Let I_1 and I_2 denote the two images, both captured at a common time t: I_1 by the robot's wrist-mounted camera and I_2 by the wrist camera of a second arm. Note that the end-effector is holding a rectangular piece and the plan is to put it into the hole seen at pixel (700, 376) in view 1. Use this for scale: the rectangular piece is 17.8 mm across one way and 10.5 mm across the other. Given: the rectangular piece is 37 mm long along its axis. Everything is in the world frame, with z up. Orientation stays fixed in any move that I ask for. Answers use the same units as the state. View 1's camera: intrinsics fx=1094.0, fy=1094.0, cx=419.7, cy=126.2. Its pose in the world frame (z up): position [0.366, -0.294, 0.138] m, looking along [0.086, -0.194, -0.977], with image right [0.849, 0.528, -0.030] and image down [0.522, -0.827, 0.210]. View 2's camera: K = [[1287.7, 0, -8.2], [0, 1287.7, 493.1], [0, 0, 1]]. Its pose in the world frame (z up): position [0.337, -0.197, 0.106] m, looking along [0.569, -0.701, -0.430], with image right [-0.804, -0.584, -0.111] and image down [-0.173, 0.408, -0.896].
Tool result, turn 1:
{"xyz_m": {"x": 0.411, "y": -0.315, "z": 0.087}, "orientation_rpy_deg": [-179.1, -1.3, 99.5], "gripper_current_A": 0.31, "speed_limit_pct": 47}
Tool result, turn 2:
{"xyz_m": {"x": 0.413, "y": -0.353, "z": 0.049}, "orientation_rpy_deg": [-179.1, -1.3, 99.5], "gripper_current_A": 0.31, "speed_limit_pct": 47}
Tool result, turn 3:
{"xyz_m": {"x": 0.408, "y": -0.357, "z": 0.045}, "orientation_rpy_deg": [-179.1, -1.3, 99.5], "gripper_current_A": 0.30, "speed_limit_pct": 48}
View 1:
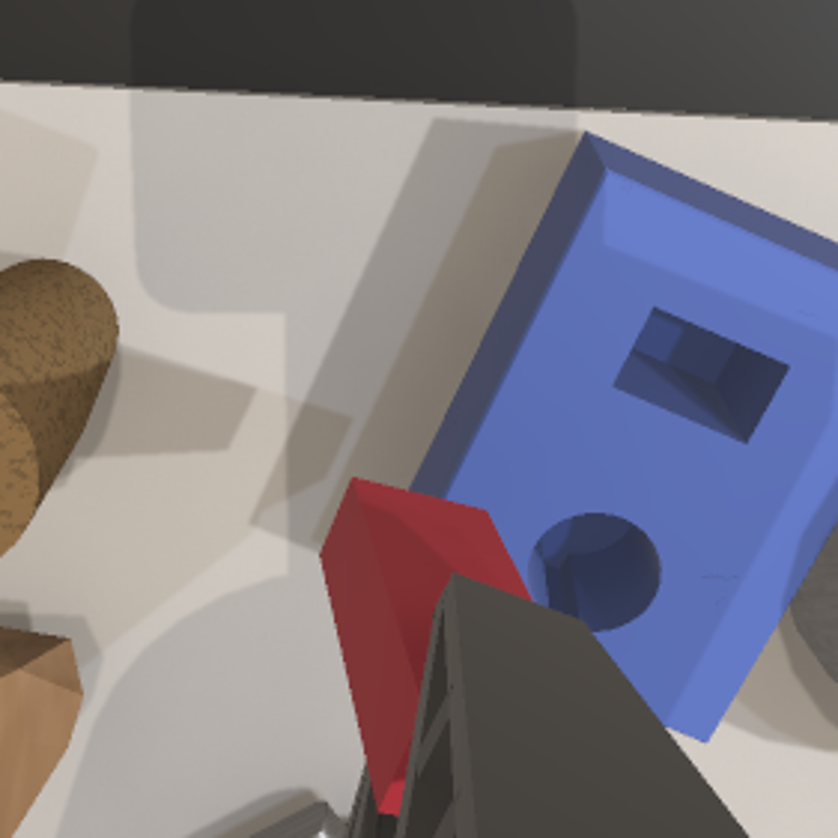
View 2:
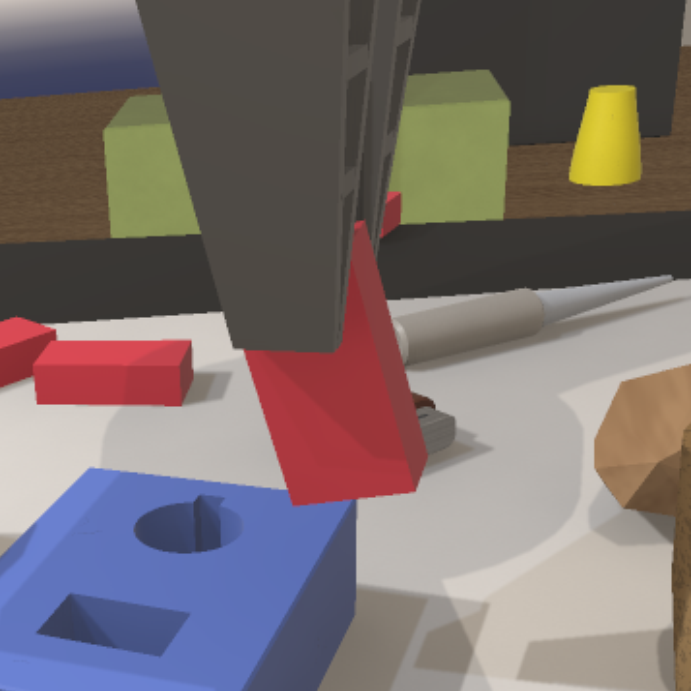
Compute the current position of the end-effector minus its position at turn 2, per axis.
{"x": -0.005, "y": -0.004, "z": -0.004}
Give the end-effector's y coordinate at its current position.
-0.357 m
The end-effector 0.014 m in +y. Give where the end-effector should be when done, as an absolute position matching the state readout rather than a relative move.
{"x": 0.408, "y": -0.343, "z": 0.045}
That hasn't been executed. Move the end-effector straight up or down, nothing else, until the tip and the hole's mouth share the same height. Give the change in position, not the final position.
{"x": 0.000, "y": 0.000, "z": -0.013}
